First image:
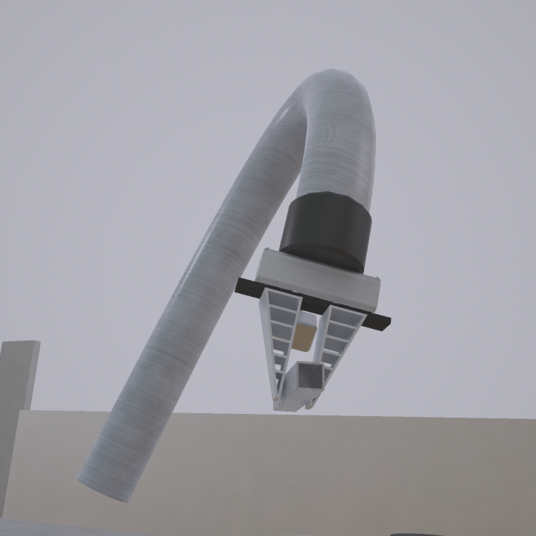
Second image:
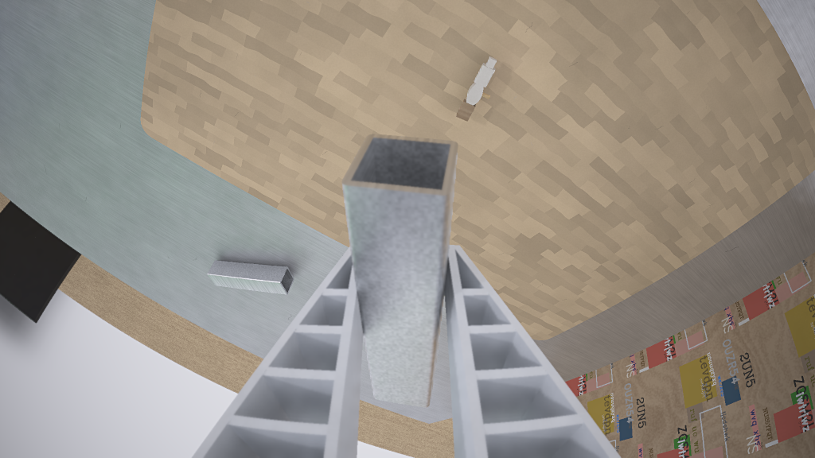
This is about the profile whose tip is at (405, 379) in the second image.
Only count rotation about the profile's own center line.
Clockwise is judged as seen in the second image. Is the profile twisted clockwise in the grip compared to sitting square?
yes
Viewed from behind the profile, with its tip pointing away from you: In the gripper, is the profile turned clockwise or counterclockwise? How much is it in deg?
clockwise, 11 deg
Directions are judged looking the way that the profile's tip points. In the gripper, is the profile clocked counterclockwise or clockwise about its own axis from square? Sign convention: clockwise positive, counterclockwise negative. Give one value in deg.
11
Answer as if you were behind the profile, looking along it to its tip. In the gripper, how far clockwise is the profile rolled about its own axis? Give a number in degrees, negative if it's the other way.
11
